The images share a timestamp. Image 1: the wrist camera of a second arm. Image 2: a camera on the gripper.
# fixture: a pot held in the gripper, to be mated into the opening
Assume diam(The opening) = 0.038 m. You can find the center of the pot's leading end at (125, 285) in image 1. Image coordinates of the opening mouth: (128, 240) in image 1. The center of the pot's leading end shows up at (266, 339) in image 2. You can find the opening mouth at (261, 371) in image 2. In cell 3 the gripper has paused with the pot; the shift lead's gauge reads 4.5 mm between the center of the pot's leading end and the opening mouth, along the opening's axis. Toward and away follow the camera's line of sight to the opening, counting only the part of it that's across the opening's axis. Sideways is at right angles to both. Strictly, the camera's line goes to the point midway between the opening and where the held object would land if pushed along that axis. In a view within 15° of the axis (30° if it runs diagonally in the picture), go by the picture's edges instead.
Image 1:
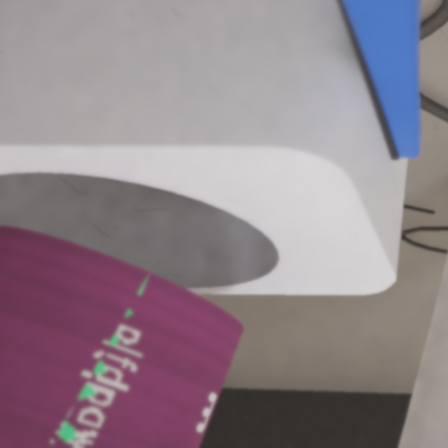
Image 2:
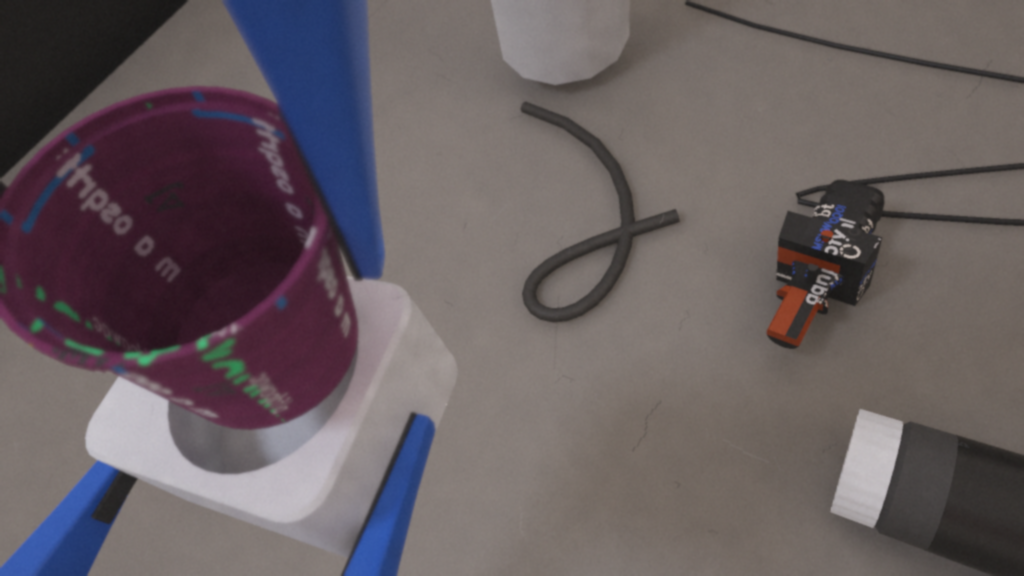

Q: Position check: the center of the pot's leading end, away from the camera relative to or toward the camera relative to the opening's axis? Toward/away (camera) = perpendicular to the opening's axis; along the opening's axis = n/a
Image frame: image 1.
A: away
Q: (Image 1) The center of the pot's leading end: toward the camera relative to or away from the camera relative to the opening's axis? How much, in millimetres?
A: away, 5 mm
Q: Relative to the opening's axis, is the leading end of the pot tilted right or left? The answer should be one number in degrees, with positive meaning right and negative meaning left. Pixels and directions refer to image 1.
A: 13
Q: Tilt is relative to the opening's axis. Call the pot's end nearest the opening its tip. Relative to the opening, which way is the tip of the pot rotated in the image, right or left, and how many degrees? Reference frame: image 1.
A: Right, 13 degrees
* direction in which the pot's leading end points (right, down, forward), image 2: [0.01, 0.48, 0.88]
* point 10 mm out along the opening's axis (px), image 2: (228, 345)
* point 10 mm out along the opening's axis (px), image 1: (105, 315)
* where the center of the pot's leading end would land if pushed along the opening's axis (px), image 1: (134, 253)
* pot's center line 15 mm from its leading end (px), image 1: (58, 397)
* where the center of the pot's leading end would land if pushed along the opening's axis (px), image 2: (279, 351)
